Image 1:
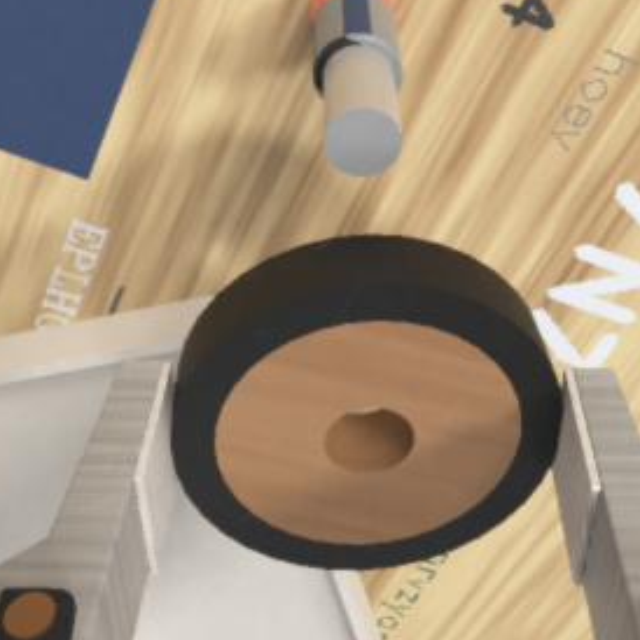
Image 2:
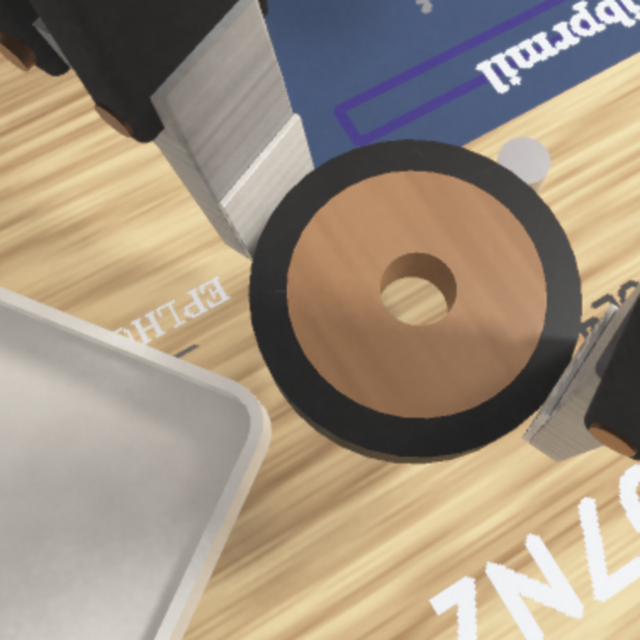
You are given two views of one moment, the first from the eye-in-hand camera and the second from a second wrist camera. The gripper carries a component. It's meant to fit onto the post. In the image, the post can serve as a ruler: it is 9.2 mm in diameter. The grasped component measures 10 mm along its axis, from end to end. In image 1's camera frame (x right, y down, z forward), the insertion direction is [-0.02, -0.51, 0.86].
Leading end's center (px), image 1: (362, 381)
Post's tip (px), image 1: (362, 143)
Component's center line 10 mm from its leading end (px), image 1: (369, 438)
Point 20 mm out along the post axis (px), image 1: (370, 243)
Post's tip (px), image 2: (524, 160)
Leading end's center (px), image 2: (412, 310)
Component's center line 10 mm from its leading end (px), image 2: (418, 289)
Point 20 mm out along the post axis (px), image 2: (549, 89)
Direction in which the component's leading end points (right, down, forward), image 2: [-0.08, 0.27, 0.96]
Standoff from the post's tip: 2.8 mm
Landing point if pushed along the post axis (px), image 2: (411, 315)
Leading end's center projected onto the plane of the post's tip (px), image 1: (361, 367)

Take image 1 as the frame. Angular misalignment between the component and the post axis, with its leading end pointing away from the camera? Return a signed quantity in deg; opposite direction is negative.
0.7

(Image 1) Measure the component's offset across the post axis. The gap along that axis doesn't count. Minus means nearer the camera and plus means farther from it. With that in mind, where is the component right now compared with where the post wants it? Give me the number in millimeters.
+34.7 mm

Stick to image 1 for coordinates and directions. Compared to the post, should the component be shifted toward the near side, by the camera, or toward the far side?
Toward the near side, 34.7 mm.

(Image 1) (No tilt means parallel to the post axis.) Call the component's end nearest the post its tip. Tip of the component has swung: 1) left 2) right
1

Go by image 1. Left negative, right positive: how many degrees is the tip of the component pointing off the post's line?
-3.0°

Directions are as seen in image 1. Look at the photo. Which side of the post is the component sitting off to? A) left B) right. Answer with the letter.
A

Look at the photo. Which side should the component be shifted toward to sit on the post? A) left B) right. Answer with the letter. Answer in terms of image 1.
B

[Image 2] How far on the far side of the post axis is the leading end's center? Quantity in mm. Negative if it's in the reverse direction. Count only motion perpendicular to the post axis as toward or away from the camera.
-32.8

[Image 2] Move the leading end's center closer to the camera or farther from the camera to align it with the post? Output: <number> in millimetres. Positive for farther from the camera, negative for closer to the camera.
32.8
